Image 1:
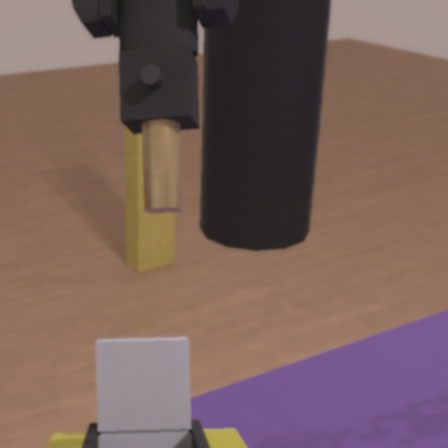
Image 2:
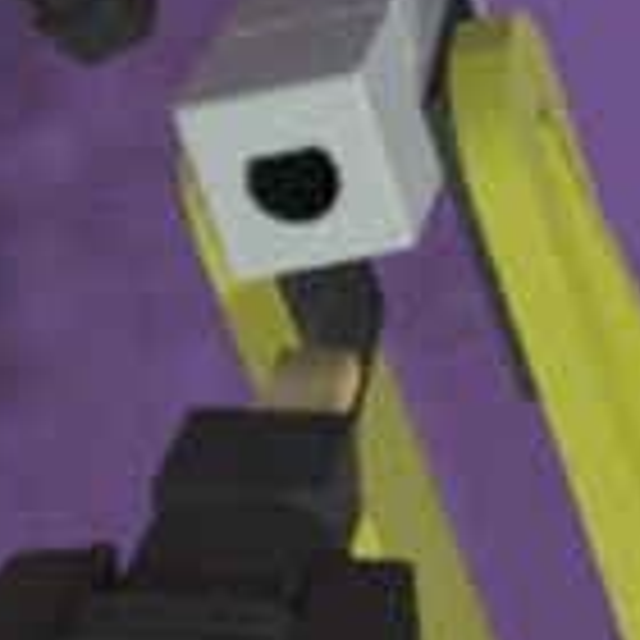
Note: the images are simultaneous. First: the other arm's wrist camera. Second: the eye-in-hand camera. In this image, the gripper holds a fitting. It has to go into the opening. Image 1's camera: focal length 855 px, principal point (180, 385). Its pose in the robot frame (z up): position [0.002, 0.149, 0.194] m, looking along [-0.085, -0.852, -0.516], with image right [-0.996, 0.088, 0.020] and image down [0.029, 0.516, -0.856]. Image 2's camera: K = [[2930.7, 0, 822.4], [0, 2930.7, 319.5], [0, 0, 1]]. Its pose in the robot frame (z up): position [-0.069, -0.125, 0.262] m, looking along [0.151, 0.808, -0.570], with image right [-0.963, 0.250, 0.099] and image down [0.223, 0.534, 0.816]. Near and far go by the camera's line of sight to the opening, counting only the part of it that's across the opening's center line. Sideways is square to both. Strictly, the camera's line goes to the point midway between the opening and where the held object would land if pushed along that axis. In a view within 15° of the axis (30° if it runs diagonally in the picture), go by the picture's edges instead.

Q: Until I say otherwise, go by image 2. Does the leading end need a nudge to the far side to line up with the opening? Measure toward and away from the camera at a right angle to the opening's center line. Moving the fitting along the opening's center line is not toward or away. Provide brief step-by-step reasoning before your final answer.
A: Image 2: leading end at (316, 369), opening at (292, 180)
Image 1: leading end at (163, 211), opening at (142, 339)
Let g be the gap along the axis, d the offset away from image 2's camera, and s the offset to the right in image 2
s ≈ 6.9 mm
In image 2 it looks 10.5 mm out along the axis: 0.44 g + 0.9 d - 0.03 s = 10.5
In image 1 it looks 19.1 mm out along the axis: 1.0 g + 0.03 d + 0.02 s = 19.1
Solving: g = 18.9 mm, d = 2.7 mm
So: no
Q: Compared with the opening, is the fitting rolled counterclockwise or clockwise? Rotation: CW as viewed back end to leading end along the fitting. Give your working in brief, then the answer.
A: Across its leading end, its midline runs from (274, 368) to (359, 370)
Matched to the opening, that would run from (276, 377) to (357, 361)
So it's rolled about 14° clockwise
So: clockwise
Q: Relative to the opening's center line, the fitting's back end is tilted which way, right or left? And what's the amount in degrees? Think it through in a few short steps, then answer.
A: Leading end at (316, 369)
30 mm back along its center line: (215, 607)
If it were straight, that would be at (215, 607)
The difference has a component of 0.0 px left
At about 17.63 px/mm, that's 0.0 / 17.63 = 0.0 mm
Its back end leans asin(0.0 / 30) = 0° that way
So: 0 degrees
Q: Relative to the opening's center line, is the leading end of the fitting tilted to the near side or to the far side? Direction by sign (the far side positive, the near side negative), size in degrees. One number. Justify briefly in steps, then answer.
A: If it were straight, the fitting would be seen about 30° from end-on
It's seen about 30° from end-on
Its back end leans 30 - 30 = 0°
So: 0
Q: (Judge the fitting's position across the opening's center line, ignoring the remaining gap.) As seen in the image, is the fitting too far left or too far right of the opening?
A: Too far right
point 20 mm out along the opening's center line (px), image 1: (138, 211)
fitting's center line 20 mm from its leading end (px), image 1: (159, 76)
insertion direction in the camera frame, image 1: [0.03, 1.00, 0.02]
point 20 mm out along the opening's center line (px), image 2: (231, 301)
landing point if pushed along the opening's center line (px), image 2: (367, 250)
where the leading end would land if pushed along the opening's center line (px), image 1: (166, 337)
